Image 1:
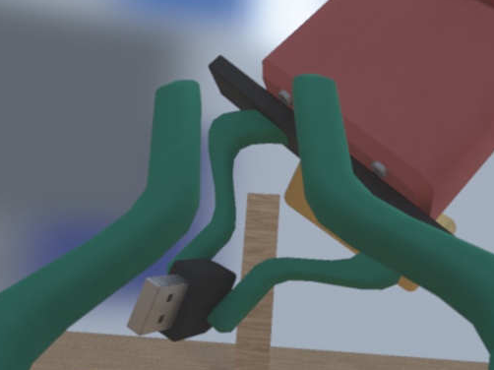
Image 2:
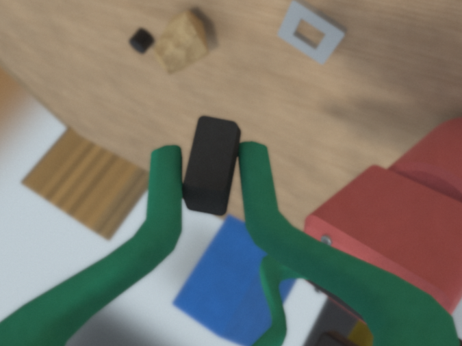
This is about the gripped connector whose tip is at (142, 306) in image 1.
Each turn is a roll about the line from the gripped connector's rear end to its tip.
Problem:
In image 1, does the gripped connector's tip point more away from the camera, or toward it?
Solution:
Toward
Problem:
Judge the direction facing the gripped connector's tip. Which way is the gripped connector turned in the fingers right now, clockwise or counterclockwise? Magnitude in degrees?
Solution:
Counterclockwise, 14°
